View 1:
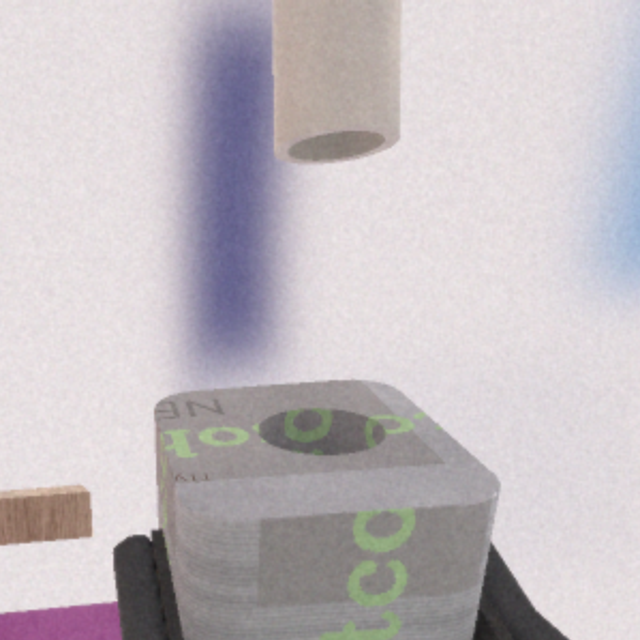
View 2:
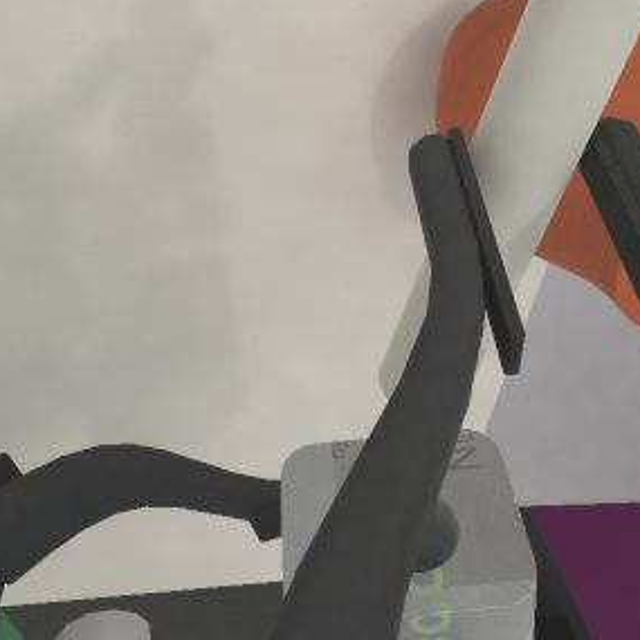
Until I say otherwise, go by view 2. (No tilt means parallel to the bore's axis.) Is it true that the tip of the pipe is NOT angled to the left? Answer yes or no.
no
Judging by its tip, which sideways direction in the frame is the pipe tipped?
Left
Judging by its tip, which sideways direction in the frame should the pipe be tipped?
Right
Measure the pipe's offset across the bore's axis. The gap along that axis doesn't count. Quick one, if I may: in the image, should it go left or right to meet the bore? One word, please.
left
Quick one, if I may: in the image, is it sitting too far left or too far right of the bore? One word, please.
right
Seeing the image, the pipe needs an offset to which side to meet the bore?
The left
